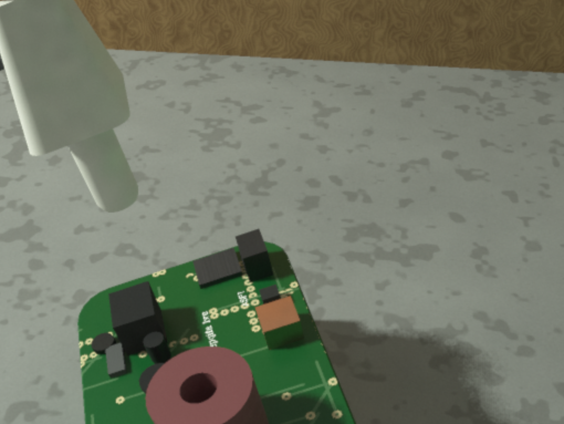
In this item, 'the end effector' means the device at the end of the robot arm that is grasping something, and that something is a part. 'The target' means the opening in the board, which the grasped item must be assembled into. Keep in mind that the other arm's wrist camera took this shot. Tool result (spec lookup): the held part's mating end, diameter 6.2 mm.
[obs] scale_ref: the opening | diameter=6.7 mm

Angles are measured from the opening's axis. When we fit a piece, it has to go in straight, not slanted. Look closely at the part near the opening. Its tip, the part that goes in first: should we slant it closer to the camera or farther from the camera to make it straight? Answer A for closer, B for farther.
B
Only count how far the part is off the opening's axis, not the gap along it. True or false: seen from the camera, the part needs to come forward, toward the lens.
True
